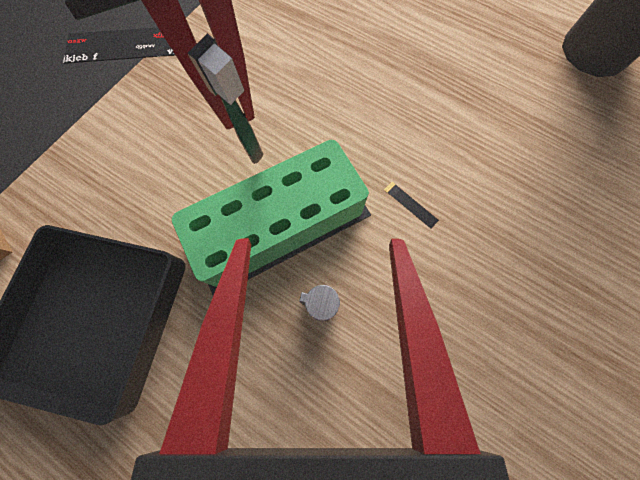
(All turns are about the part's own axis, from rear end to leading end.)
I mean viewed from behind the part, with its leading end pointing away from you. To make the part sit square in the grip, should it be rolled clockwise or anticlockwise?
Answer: Clockwise
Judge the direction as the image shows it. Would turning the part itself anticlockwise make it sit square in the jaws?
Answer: No
